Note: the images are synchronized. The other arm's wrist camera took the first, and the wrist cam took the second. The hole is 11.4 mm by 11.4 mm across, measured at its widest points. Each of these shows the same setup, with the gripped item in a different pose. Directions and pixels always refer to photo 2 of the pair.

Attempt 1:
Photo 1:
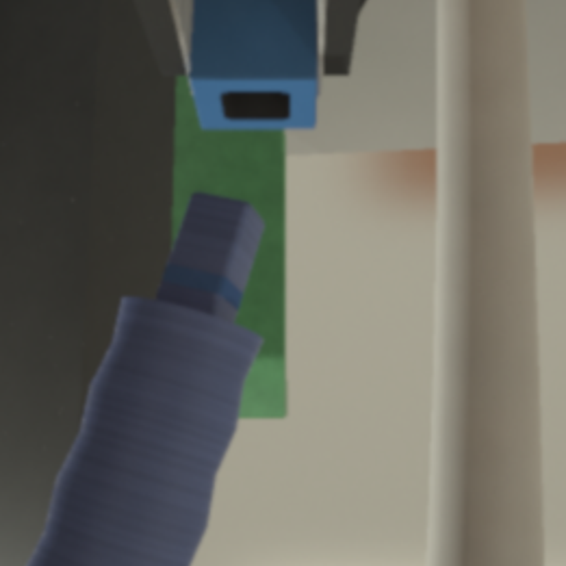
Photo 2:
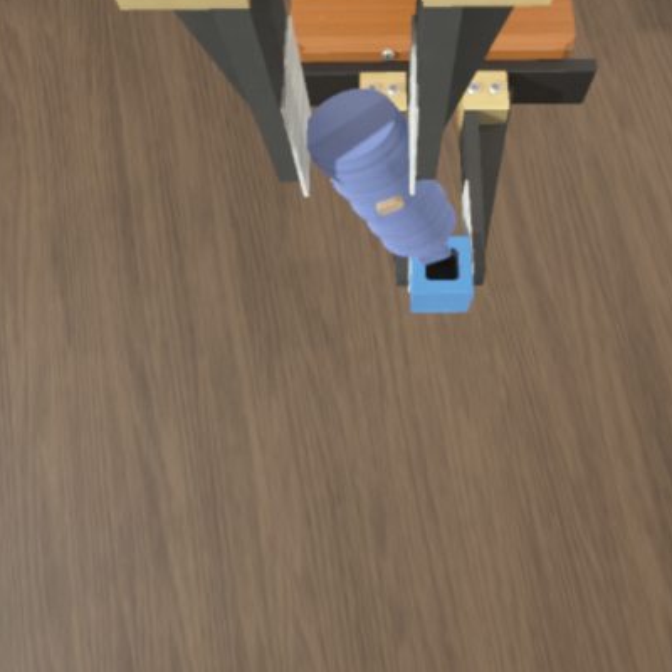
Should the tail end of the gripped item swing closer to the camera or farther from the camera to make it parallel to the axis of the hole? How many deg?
farther, 3°
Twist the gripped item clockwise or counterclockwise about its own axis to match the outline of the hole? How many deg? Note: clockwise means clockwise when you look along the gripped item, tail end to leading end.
clockwise, 13°
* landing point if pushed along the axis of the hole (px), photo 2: [430, 266]
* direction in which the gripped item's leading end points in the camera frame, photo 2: [0.27, 0.38, 0.89]

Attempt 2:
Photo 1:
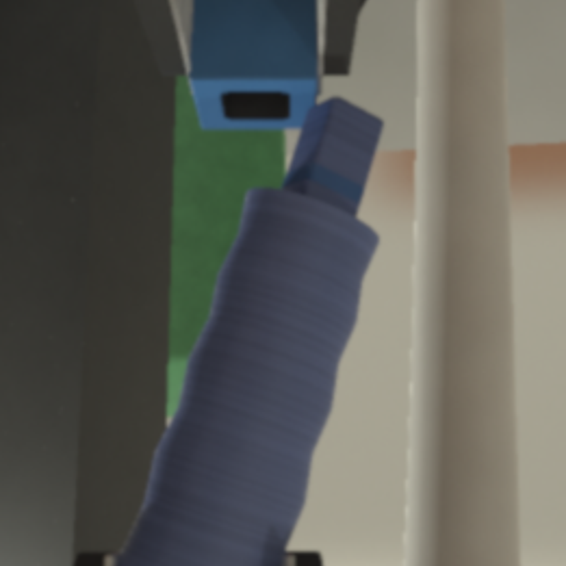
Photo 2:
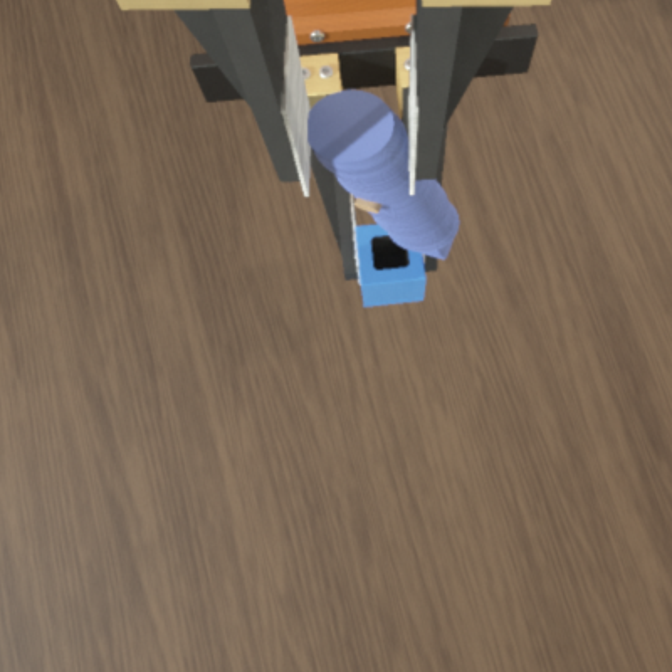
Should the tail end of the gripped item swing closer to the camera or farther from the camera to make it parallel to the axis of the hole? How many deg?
farther, 3°
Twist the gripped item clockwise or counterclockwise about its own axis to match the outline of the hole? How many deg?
counterclockwise, 29°
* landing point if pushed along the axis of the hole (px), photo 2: [436, 244]
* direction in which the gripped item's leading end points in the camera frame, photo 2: [0.29, 0.35, 0.89]

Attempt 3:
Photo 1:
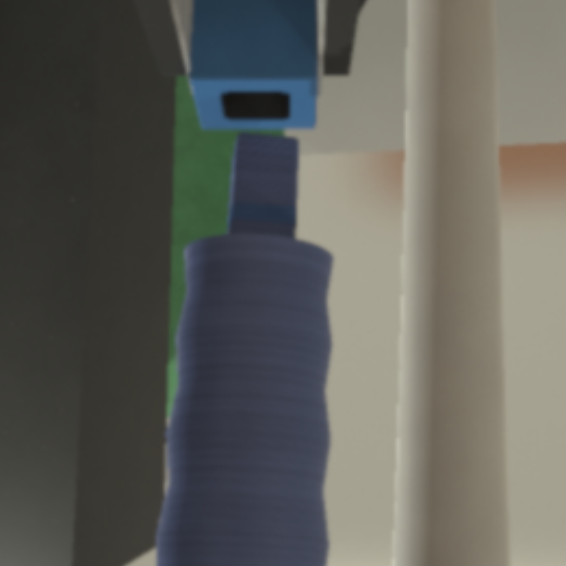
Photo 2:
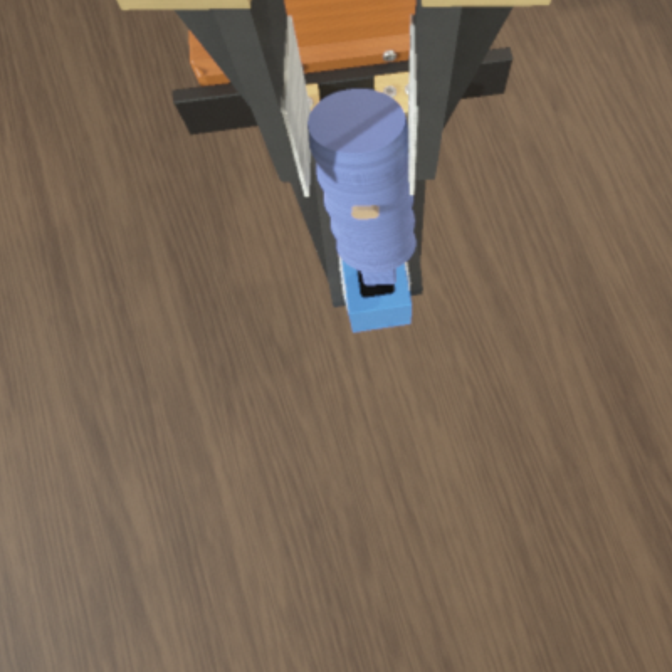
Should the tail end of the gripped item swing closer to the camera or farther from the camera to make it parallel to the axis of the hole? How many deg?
closer, 5°
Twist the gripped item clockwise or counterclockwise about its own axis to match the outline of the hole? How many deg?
counterclockwise, 8°
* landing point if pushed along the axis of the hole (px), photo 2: [381, 277]
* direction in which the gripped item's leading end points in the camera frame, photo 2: [0.04, 0.48, 0.88]

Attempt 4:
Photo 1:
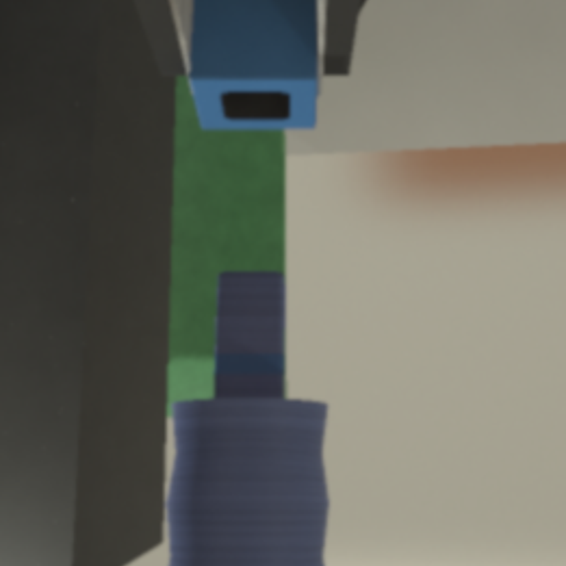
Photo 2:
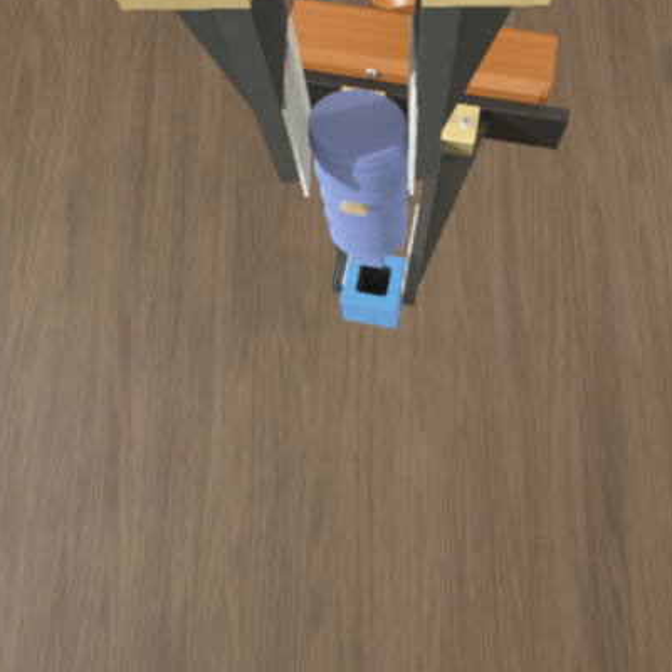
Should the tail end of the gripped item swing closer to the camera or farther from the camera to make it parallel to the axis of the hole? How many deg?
0°
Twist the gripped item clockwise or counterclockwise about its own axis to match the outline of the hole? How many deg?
0°
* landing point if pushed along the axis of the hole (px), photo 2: [373, 280]
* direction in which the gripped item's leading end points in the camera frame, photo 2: [0.00, 0.40, 0.92]
